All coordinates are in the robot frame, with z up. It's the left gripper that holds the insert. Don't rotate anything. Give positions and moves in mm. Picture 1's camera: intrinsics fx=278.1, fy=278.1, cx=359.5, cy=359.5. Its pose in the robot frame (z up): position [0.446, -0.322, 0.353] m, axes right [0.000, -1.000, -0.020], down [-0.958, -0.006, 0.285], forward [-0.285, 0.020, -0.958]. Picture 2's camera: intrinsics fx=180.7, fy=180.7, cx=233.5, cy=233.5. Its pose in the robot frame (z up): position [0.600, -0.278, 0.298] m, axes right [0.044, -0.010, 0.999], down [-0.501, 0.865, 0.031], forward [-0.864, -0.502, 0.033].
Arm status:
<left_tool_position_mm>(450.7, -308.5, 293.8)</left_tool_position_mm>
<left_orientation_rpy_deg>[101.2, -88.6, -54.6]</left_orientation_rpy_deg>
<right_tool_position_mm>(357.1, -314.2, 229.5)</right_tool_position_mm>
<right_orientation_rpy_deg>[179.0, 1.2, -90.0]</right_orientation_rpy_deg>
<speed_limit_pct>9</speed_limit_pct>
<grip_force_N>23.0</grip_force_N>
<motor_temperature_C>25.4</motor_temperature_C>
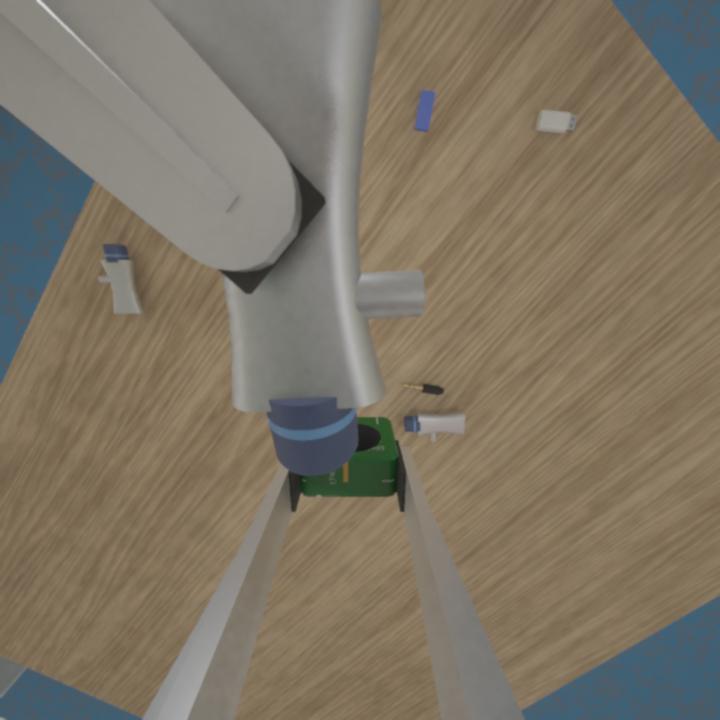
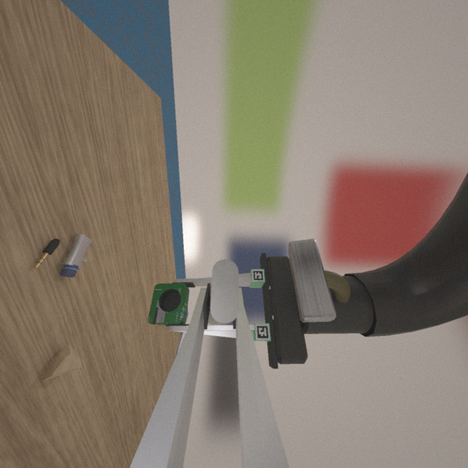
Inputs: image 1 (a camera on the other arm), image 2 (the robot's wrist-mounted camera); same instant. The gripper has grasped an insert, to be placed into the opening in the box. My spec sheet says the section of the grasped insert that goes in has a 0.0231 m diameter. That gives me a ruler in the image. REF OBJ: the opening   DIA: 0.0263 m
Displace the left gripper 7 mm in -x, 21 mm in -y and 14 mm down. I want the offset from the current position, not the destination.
(-7.0, -21.0, -14.0)
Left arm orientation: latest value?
[101.2, -88.6, -54.6]
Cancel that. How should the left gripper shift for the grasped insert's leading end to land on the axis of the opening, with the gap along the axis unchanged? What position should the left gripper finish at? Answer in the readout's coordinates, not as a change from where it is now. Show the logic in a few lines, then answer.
Now at (450.7, -308.5, 293.8)
Move by (-0.8, -8.2, -54.2)
x: 450.7 - 0.8 = 449.9
y: -308.5 - 8.2 = -316.7
z: 293.8 - 54.2 = 239.6
So: (449.9, -316.7, 239.6)
